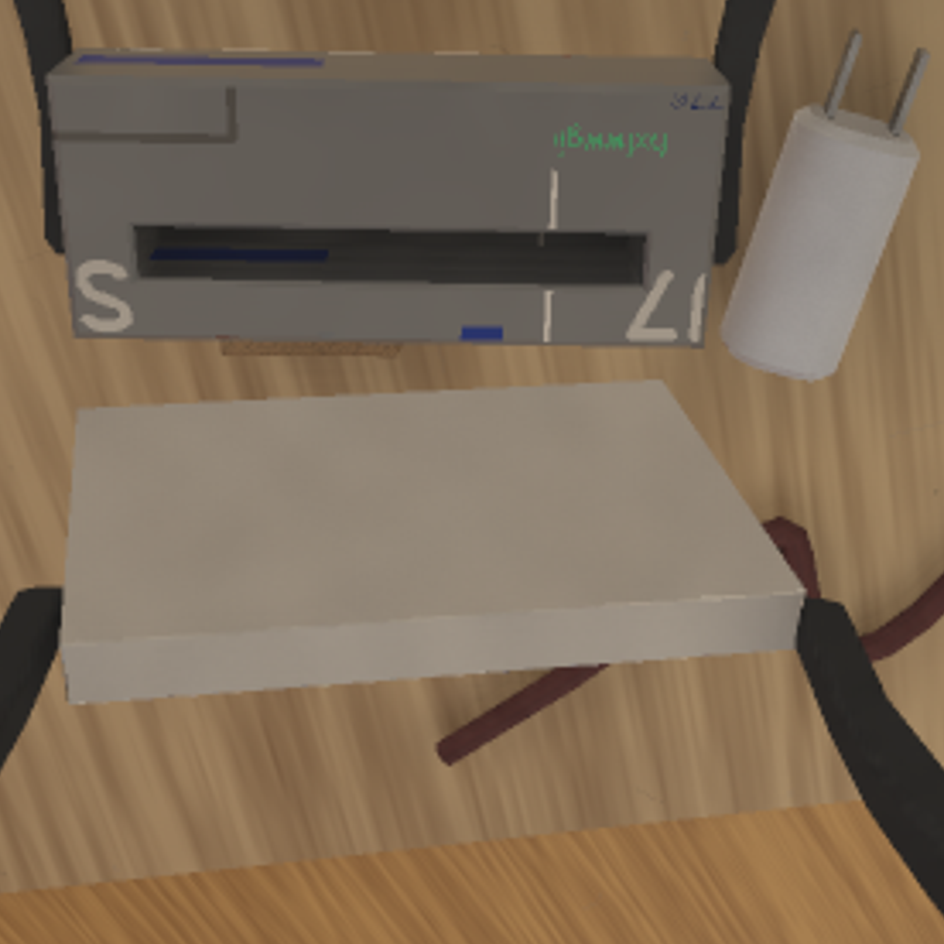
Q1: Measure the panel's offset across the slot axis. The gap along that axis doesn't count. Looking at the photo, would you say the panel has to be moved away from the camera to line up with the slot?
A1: No
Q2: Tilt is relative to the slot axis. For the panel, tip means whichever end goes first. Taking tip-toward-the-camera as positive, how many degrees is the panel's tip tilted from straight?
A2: 3 degrees
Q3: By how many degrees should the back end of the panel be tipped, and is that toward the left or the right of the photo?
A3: 10°, toward the left.
